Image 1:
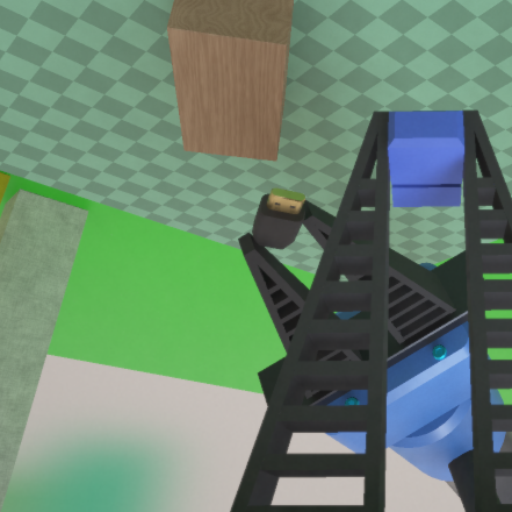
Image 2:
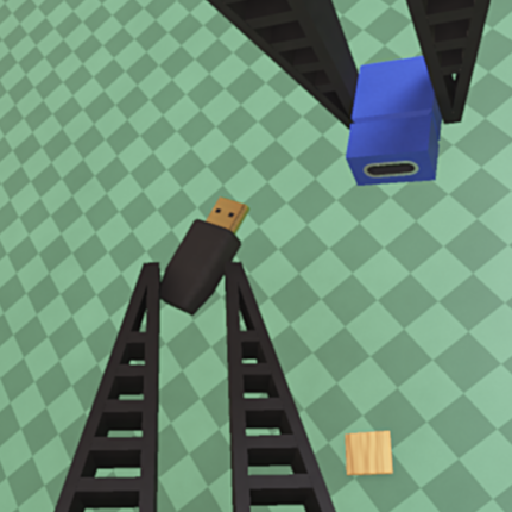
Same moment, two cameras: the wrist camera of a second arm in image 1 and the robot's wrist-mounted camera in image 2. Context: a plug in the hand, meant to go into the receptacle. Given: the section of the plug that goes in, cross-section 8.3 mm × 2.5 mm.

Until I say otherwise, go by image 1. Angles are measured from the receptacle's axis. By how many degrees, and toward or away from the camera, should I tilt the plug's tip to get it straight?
6 degrees, away from the camera.

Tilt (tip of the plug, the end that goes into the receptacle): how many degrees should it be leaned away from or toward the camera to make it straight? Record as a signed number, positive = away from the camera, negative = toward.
6°

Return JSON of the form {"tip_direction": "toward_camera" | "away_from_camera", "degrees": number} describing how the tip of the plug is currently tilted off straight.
{"tip_direction": "toward_camera", "degrees": 6}

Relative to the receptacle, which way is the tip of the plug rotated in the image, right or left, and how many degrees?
Right, 20 degrees

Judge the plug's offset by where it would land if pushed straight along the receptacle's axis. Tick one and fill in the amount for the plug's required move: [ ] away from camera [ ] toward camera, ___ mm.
Toward camera, 8.0 mm

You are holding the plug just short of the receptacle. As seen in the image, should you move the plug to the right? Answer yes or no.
Yes

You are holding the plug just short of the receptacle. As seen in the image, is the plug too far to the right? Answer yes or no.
No

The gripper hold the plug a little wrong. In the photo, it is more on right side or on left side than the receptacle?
Left side
